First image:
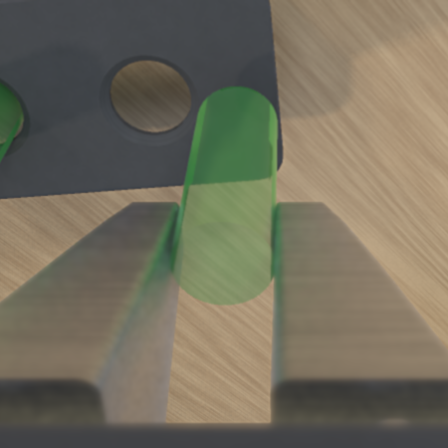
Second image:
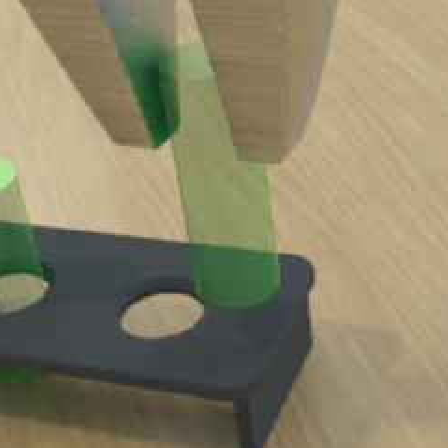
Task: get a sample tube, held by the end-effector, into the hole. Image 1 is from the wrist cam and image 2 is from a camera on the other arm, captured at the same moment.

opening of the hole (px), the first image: (149, 102)
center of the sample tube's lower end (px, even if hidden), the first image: (237, 120)
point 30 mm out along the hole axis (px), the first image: (125, 186)
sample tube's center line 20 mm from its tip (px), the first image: (231, 178)
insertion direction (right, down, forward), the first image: [-0.01, -0.58, 0.81]
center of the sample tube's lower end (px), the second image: (239, 288)
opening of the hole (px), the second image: (160, 305)
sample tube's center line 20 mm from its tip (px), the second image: (224, 188)
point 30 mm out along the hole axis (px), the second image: (133, 162)
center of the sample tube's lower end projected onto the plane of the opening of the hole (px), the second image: (243, 322)
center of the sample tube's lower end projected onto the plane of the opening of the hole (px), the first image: (238, 102)

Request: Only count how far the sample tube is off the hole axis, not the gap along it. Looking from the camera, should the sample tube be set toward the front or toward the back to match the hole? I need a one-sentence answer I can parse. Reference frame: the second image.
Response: It should be set toward the back.

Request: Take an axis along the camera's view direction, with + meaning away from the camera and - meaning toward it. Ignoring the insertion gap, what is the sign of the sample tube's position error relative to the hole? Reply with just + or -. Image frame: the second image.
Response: -

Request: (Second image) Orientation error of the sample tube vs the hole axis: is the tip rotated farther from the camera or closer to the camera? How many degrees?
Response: 0°

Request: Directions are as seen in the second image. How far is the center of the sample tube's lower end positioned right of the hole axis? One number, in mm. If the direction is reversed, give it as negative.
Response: 14.3

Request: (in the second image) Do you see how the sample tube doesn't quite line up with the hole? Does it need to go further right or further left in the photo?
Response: It needs to go further left.
